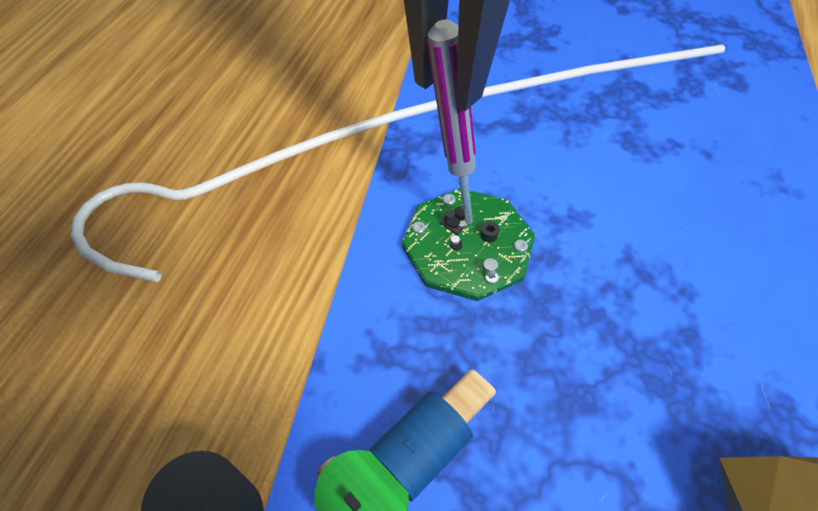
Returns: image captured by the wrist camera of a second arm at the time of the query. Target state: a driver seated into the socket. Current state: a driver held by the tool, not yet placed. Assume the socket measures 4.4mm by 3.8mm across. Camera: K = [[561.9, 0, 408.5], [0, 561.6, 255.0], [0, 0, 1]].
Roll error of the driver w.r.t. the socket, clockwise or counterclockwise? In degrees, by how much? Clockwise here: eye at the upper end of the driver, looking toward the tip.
Can't tell exactly from this view: somewhere between 10° clockwise and 27° counterclockwise. A closer look or another angle would help.
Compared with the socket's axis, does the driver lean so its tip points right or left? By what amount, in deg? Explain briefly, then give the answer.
Tip at (469, 221)
50 mm back along its center line: (457, 134)
If it were straight, that would be at (480, 142)
The difference has a component of 24.0 px left
At about 2.56 px/mm, that's 24.0 / 2.56 = 9.4 mm
Its upper end leans asin(9.4 / 50) = 11° that way, so its tip points right
So: 11° right
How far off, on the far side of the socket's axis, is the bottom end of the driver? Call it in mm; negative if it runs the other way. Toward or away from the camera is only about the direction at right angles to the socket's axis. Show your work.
Tip at (469, 221), socket at (490, 228)
Gap along the axis ≈ 0.7 mm
Pushed straight in, it lands at (468, 222)
Its miss has a component of 2.1 px farther from the camera
Scale that way ≈ 1.72 px/mm
Offset = 2.1 / 1.72 = 1.2 mm
So: 1.2
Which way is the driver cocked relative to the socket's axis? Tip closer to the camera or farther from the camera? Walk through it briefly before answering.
Tip at (469, 221)
50 mm back along its center line: (457, 134)
If it were straight, that would be at (480, 142)
The difference has a component of 6.9 px farther from the camera
At about 1.81 px/mm, that's 6.9 / 1.81 = 3.8 mm
Its upper end leans asin(3.8 / 50) = 4° that way, so its tip points closer to the camera
So: Closer
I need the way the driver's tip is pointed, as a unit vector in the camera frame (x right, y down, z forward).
[0.17, 0.64, 0.75]
